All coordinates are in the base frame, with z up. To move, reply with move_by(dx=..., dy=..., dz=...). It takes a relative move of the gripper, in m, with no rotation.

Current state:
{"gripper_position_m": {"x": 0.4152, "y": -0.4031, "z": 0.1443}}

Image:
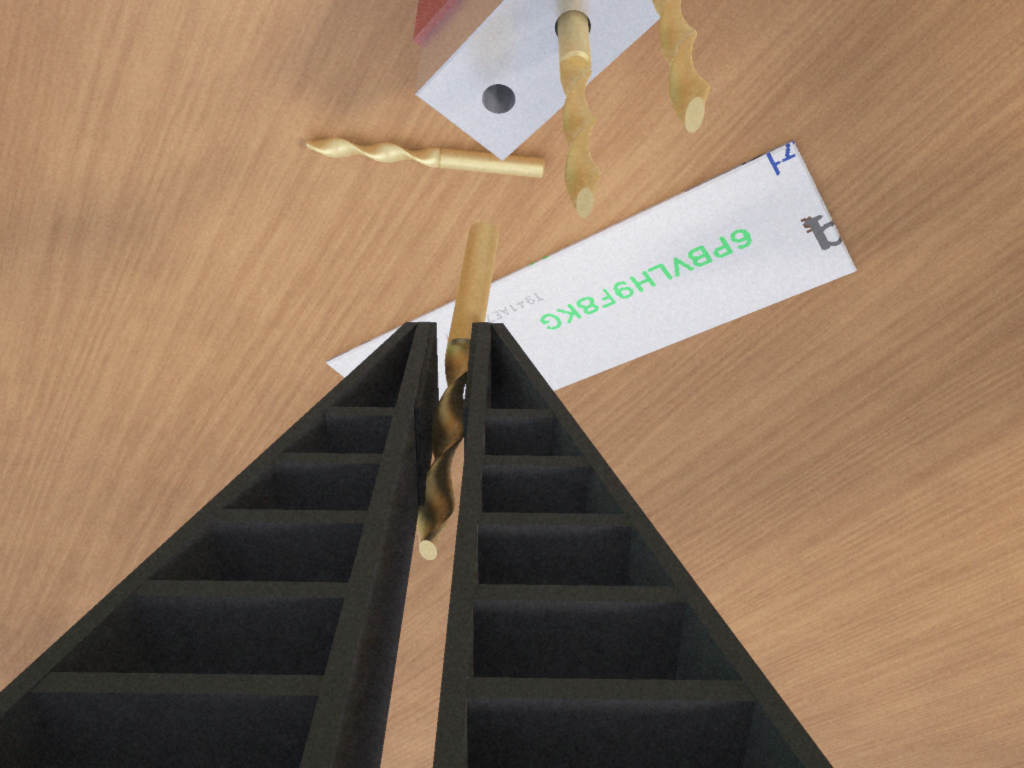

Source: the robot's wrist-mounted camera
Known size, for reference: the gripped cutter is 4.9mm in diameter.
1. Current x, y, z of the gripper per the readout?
{"x": 0.4152, "y": -0.4031, "z": 0.1443}

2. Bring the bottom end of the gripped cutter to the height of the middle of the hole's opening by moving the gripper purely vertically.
move_by(dx=0.0000, dy=0.0000, dz=-0.0240)

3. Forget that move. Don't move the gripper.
move_by(dx=0.0000, dy=0.0000, dz=0.0000)
